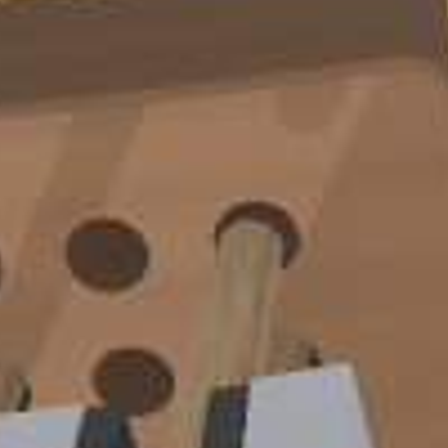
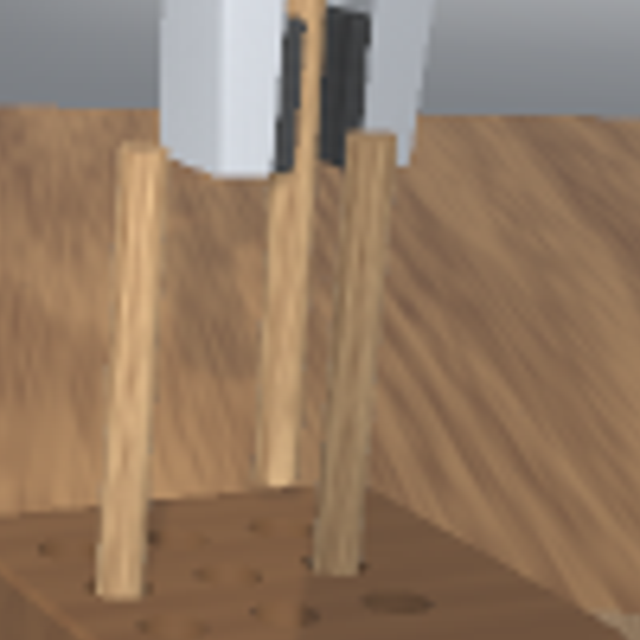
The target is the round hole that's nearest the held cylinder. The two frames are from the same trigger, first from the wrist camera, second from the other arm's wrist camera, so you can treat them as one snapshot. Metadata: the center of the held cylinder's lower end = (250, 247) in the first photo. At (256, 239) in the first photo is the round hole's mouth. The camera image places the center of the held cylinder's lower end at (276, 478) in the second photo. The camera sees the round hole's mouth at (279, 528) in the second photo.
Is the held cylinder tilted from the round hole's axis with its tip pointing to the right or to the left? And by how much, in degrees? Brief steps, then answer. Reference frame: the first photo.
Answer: Tip at (250, 247)
10 mm back along its center line: (236, 314)
If it were straight, that would be at (241, 313)
The difference has a component of 4.2 px to the left
At about 15.1 px/mm, that's 4.2 / 15.1 = 0.3 mm
Its tail end leans asin(0.3 / 10) = 2° that way, so its tip points to the right
=> Right, 2°
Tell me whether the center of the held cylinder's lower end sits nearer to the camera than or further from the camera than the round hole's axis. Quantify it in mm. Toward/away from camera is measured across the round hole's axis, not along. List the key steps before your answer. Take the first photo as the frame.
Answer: The first photo: tip at (250, 247), round hole at (256, 239)
The second photo: tip at (276, 478), round hole at (279, 528)
Let g be the gap along the axis, d the offset away from the first photo's camera, and s the offset to the right in the first photo
s ≈ -0.3 mm
In the first photo it looks 0.6 mm out along the axis: 0.45 g + 0.9 d = 0.6
In the second photo it looks 4.9 mm out along the axis: 0.95 g - 0.3 d + 0.07 s = 4.9
Solving: g = 4.7 mm, d = -1.7 mm
=> Nearer, 1.7 mm
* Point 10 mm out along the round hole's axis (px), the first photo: (247, 301)
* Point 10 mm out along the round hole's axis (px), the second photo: (287, 431)
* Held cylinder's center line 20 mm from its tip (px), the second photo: (286, 280)
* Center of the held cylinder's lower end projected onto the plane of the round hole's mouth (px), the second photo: (272, 523)
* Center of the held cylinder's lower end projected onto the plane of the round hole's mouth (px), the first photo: (254, 220)
